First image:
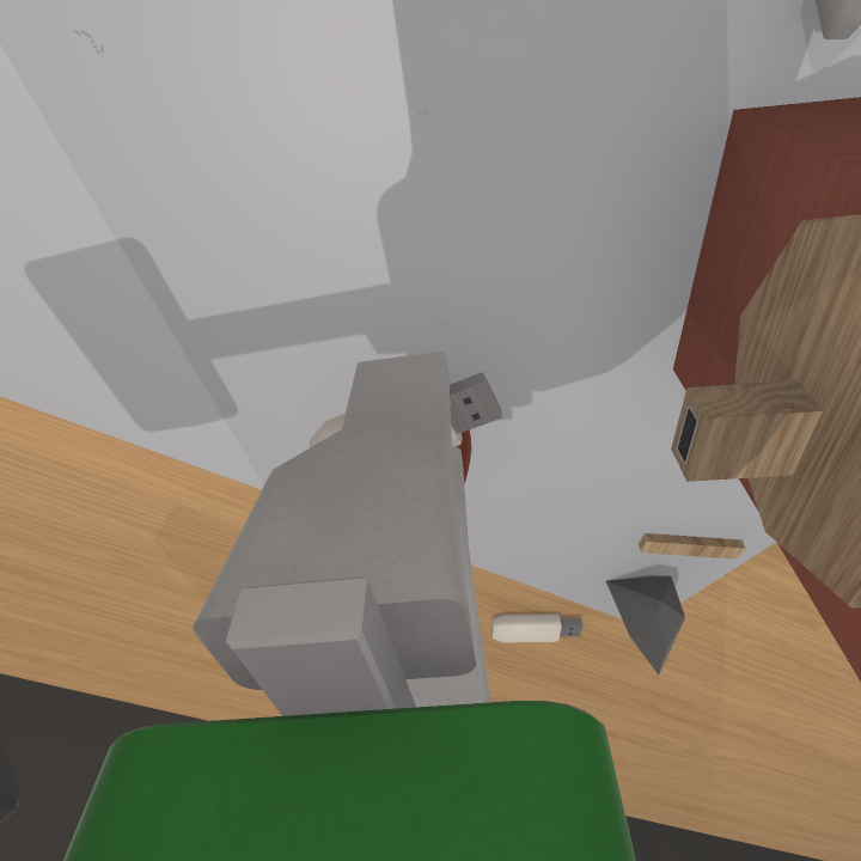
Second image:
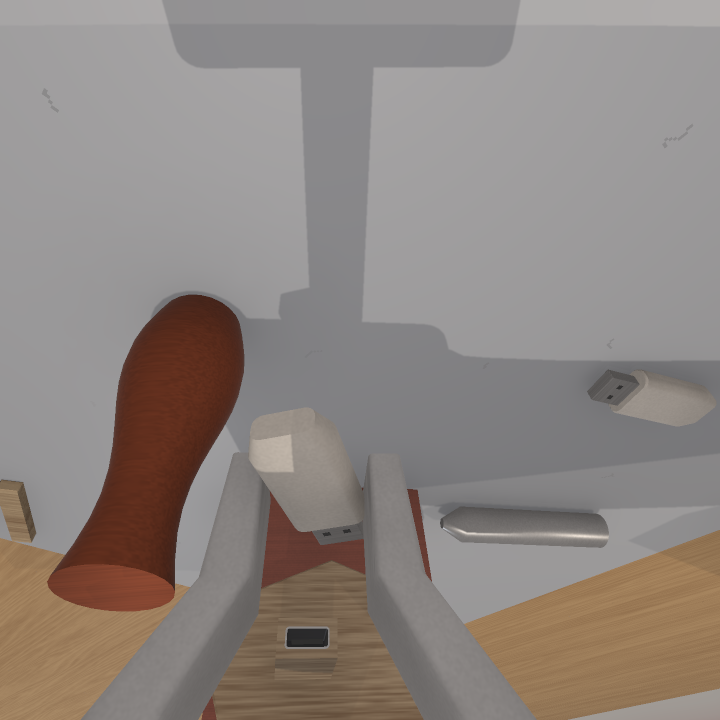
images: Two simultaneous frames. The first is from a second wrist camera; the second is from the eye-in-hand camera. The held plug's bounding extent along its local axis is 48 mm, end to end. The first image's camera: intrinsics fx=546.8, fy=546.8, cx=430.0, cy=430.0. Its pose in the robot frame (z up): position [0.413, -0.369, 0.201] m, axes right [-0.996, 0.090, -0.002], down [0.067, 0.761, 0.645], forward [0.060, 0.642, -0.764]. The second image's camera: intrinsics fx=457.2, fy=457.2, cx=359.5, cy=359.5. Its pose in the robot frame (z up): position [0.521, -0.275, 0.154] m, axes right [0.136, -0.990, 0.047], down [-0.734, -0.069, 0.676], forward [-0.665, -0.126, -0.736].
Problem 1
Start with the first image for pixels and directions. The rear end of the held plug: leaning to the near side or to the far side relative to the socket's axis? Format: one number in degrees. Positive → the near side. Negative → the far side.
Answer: -13
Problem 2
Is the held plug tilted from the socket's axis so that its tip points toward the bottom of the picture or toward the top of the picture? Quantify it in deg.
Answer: up, 16°
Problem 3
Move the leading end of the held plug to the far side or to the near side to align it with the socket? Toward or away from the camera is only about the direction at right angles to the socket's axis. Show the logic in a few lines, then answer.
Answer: The first image: tip at (493, 395), socket at (686, 435)
The second image: tip at (342, 534), socket at (307, 637)
Let g be the gap along the axis, d the offset away from the first image's camera, and s the offset downward in the first image
s ≈ -12.5 mm
In the first image it looks 41.4 mm out along the axis: 0.93 g + 0.37 d + 0.02 s = 41.4
In the second image it looks 4.3 mm across the axis (right is positive): -0.75 d - 0.66 s = 4.3
Solving: g = 42.7 mm, d = 5.3 mm
So: near side
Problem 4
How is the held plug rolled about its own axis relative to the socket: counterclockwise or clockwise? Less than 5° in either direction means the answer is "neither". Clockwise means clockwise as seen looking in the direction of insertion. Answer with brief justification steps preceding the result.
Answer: Across its tip, its midline runs from (483, 376) to (501, 412)
Matched to the socket, that would run from (483, 376) to (501, 412)
So it's rolled about 0°
So: neither
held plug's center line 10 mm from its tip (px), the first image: (455, 409)
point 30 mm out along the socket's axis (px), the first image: (553, 444)
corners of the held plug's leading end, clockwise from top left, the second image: (320, 529), (363, 523), (364, 539), (320, 545)
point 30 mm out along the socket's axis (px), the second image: (314, 600)
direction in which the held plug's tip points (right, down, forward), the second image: [0.22, 0.71, 0.67]
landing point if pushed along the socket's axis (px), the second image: (327, 596)
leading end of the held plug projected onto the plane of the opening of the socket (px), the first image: (674, 382)
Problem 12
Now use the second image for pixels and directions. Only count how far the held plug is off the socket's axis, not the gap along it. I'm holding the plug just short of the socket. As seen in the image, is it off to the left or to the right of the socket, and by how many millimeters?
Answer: To the right, 3.7 mm
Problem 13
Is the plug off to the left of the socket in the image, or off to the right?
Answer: It's off to the right.
